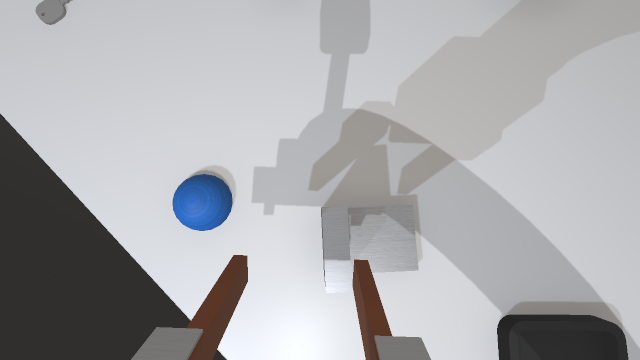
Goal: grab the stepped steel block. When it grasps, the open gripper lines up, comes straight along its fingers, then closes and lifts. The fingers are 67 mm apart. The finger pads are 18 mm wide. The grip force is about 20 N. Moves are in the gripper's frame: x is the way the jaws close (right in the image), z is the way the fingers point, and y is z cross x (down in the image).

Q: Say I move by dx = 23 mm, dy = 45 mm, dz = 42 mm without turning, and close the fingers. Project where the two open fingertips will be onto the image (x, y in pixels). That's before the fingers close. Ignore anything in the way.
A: (290, 291) and (372, 294)

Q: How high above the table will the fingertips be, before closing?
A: 25 mm

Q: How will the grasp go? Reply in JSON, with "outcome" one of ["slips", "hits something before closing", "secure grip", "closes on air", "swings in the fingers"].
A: {"outcome": "closes on air"}

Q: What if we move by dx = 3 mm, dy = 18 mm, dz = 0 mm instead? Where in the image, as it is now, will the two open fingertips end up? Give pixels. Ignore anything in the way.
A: (253, 293) and (356, 297)

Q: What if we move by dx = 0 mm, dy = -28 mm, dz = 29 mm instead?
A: (257, 211) and (351, 215)

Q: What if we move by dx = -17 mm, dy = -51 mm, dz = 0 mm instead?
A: (216, 189) and (329, 194)
